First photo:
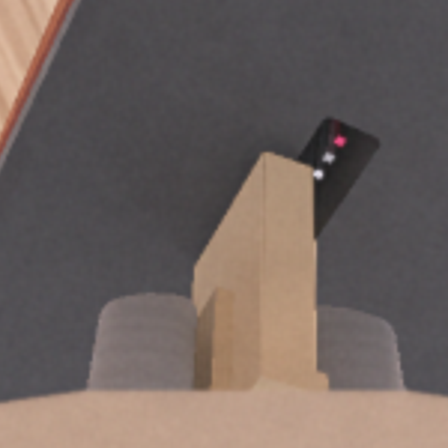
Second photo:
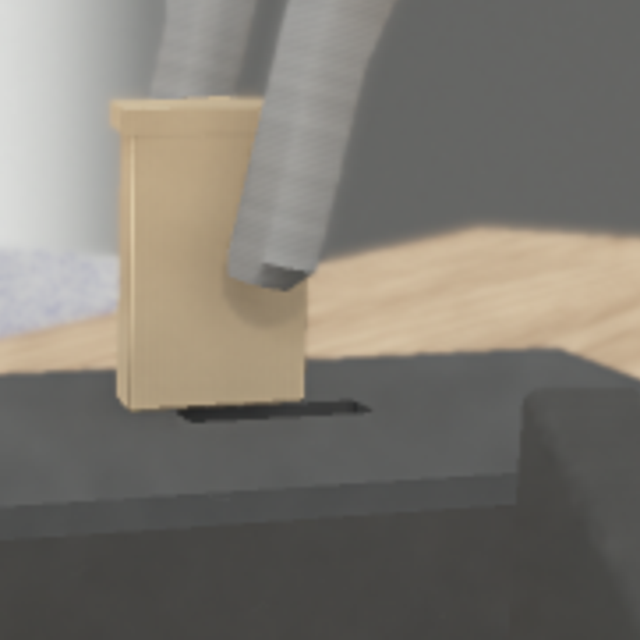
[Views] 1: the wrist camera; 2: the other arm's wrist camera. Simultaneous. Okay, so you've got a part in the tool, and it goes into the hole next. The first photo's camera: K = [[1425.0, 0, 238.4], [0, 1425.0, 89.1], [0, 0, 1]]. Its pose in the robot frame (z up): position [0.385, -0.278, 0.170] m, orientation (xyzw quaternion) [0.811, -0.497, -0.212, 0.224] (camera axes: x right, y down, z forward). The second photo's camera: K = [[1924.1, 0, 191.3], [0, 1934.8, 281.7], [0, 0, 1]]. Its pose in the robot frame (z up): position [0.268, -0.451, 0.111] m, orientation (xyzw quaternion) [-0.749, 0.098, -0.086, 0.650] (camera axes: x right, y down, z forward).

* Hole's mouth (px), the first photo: x=311, y=193
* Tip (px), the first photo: x=251, y=218
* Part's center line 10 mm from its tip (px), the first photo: x=249, y=306
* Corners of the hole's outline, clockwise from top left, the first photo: x=326, y=114, x=384, y=140, x=297, y=266, x=243, y=243
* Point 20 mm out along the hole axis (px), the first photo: x=288, y=370
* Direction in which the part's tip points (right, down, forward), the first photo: [0.03, -0.62, 0.79]
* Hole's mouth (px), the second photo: x=274, y=411
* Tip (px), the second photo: x=210, y=399
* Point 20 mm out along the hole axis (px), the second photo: x=276, y=163
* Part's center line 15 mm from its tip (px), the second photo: x=215, y=220
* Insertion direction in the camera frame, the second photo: [0.00, 0.99, 0.14]
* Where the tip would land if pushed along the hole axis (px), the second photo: x=210, y=406
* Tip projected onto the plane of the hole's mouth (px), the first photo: x=252, y=214
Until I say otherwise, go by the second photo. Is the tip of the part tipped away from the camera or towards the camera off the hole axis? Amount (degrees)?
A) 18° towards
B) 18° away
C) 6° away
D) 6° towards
C
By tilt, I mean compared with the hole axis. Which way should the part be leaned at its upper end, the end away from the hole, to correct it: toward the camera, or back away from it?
Back away from it
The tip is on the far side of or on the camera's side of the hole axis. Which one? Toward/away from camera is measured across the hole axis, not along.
Far side
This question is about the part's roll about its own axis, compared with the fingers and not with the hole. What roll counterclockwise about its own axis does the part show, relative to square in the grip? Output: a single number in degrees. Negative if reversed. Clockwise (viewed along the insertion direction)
-19
